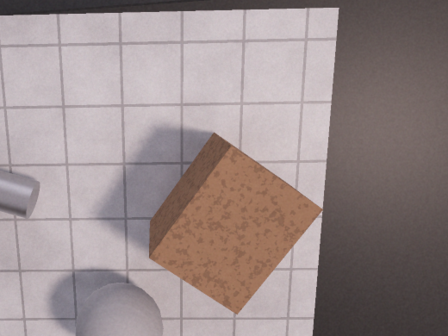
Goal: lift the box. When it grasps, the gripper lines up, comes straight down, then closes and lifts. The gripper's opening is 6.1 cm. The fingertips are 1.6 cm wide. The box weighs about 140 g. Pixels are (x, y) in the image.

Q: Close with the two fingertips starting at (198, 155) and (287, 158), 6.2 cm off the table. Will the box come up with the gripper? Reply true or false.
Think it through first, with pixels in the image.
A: Way in: clear.
The fingers overlap it by 1.6 cm from their tips.
They meet a corner or a slope.
That's too steep for friction to hold.
Answer: false
